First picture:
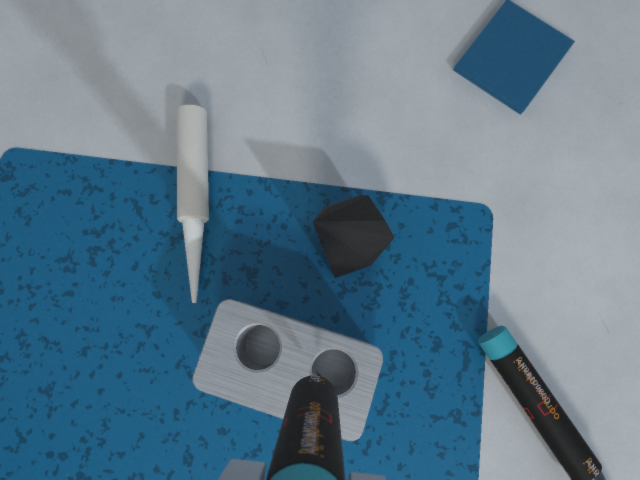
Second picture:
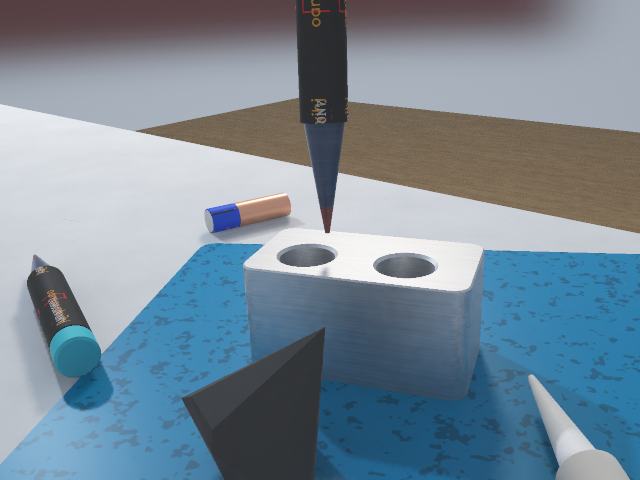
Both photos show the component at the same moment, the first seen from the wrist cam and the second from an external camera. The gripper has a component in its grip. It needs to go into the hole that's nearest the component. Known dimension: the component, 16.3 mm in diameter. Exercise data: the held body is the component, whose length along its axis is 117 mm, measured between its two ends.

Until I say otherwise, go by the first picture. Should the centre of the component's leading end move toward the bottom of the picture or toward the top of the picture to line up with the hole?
Down
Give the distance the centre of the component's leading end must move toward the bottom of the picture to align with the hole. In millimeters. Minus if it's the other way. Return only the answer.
+1
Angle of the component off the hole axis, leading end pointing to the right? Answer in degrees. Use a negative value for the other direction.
0
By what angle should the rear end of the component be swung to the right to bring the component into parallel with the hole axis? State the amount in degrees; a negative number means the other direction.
0
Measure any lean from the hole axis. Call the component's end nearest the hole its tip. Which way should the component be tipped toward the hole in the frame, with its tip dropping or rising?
dropping
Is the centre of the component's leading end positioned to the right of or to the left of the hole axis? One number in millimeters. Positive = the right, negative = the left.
-8
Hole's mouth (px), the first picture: [333, 372]
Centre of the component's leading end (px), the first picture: [316, 373]
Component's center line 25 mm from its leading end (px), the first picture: [314, 389]
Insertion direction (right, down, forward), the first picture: [0.01, 0.19, 0.98]
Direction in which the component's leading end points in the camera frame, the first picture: [0.01, 0.07, 1.00]
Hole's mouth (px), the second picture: [307, 254]
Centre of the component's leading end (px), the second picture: [327, 232]
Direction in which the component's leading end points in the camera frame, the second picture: [0.03, 0.97, 0.25]
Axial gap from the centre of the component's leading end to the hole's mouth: 8 mm
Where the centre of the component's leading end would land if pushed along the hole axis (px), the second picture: [328, 255]
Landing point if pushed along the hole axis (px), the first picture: [316, 370]
